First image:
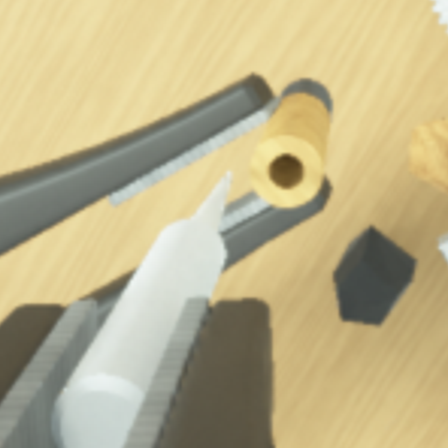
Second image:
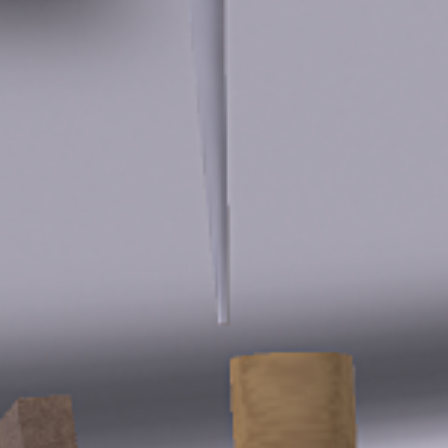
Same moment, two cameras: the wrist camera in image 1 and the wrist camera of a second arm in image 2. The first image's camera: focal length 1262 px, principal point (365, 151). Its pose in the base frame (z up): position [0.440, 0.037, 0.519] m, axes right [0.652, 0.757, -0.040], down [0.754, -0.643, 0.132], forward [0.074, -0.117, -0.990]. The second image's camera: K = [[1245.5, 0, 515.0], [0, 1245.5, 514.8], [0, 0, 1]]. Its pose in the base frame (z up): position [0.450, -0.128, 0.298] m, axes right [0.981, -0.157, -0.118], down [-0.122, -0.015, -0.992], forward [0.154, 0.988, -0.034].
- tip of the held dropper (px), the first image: (230, 173)
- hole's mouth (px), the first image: (286, 171)
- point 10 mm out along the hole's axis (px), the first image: (282, 184)
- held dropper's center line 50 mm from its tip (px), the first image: (189, 254)
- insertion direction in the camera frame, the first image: [0.00, -0.19, 0.98]
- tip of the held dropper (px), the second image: (223, 324)
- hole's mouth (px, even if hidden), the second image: (291, 358)
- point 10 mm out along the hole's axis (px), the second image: (286, 259)
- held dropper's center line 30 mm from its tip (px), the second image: (206, 6)
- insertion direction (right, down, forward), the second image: [0.05, 1.00, 0.03]
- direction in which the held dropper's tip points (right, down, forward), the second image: [0.05, 1.00, 0.03]
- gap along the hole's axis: 2.7 mm
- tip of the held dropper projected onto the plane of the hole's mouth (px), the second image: (225, 353)
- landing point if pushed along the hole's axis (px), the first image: (231, 170)
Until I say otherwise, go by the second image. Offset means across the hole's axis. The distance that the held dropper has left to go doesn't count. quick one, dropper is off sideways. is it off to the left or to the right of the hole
to the left
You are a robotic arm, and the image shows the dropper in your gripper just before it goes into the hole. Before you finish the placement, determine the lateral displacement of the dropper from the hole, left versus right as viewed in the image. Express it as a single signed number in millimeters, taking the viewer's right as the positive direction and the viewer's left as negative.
-6.3 mm
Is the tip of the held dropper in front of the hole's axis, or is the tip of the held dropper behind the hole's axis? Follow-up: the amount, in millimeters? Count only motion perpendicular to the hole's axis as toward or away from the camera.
in front, 6.5 mm
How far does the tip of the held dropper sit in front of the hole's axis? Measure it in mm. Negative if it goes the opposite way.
6.5
